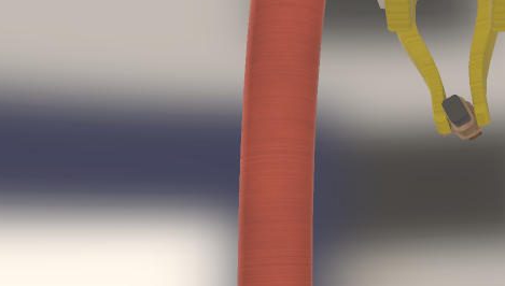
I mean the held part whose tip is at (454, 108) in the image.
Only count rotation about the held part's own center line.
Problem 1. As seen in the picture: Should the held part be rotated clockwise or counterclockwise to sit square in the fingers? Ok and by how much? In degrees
17° clockwise

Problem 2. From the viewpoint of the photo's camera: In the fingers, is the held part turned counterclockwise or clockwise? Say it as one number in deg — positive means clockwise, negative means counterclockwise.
-17
